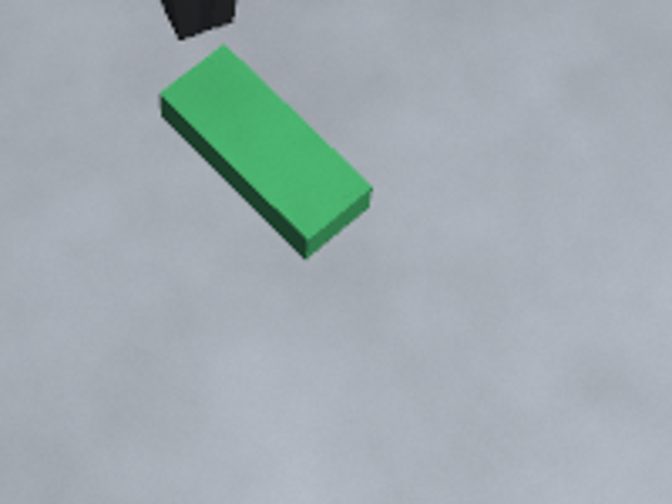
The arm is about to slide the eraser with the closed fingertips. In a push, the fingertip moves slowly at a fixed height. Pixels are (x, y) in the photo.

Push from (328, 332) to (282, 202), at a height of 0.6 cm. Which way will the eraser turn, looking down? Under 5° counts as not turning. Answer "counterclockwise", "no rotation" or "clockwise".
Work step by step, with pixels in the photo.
In the photo, it goes mostly up.
The center of mass is at (264, 150).
The push's line passes through the center of mass.
Pushing up, through the center of mass, slides it with almost no turn.
Answer: no rotation
